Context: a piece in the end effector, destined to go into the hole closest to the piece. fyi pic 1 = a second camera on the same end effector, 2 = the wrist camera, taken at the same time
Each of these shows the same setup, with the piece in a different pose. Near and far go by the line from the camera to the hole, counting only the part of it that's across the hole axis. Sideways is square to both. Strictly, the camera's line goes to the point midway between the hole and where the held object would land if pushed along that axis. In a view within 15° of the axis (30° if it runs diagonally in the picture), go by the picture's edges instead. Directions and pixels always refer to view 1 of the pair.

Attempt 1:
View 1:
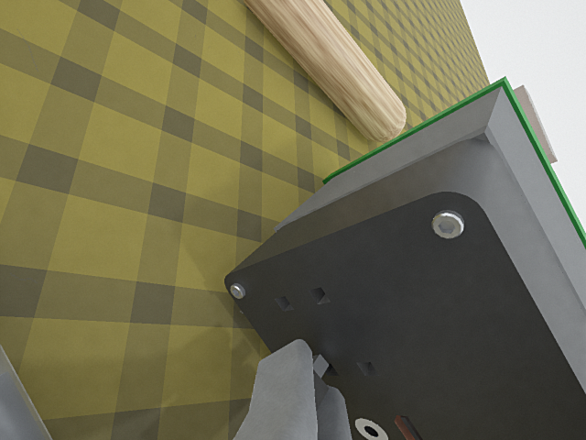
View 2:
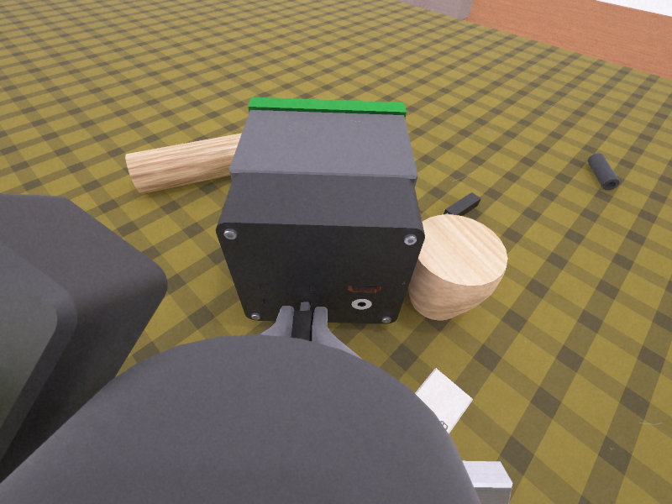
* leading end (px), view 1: (320, 360)
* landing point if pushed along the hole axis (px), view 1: (322, 357)

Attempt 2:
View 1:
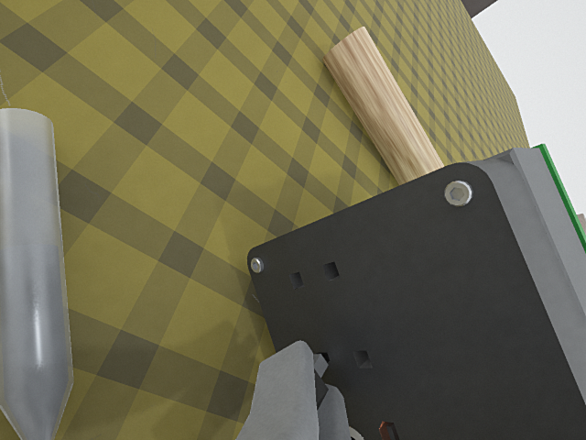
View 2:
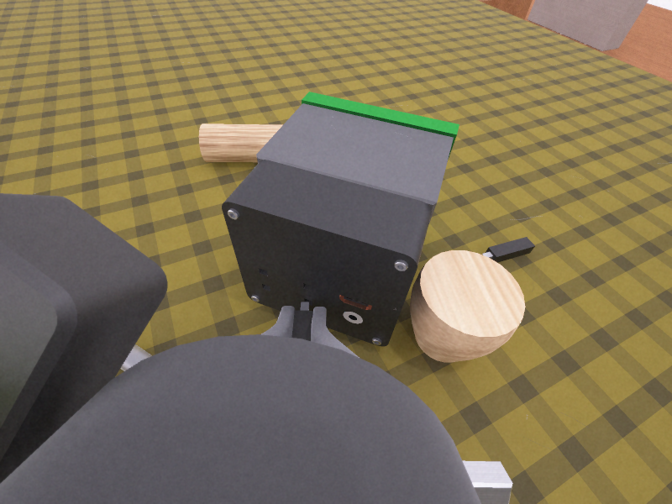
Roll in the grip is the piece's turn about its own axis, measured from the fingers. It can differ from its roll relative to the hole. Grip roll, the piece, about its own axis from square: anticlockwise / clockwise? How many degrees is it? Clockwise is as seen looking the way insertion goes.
0°
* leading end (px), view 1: (319, 359)
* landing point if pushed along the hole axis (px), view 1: (323, 356)

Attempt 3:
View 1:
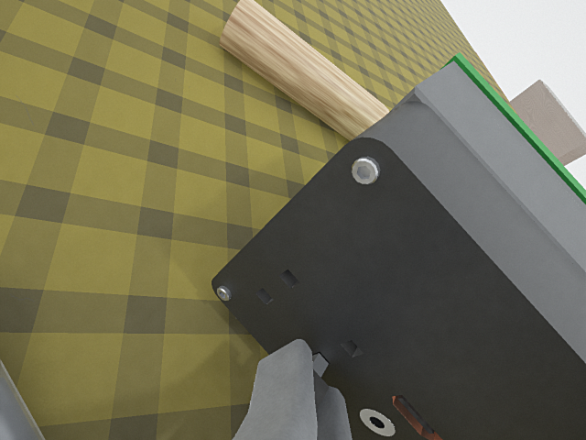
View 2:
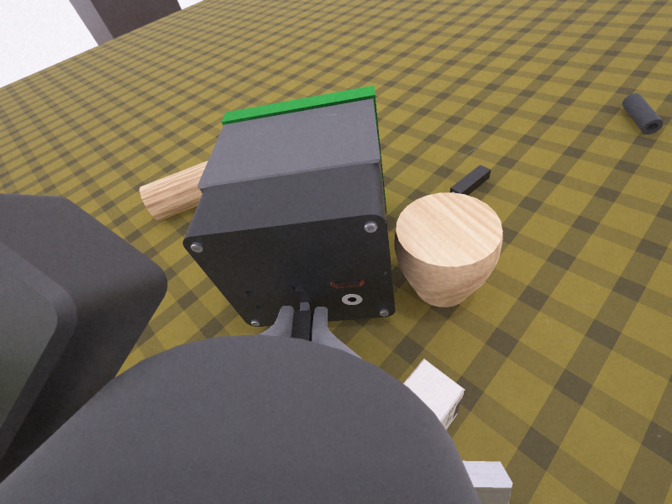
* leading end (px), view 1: (319, 359)
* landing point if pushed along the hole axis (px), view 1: (320, 359)

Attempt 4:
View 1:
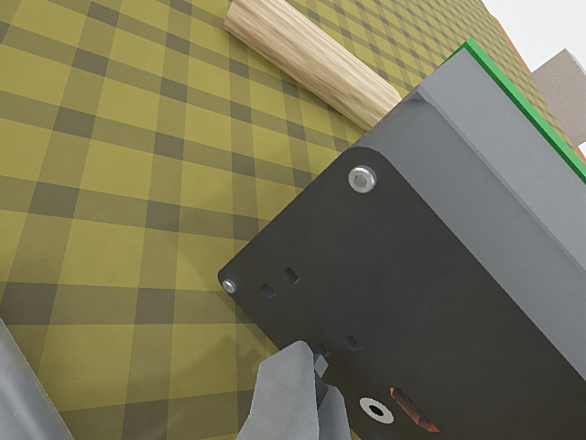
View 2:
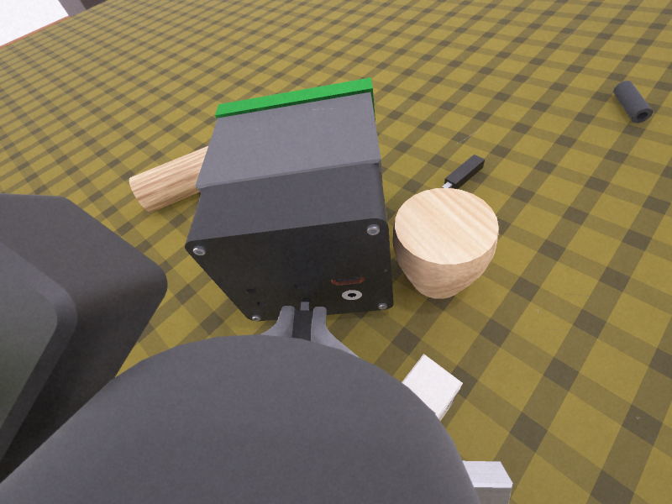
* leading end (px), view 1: (319, 359)
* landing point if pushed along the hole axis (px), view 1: (325, 350)
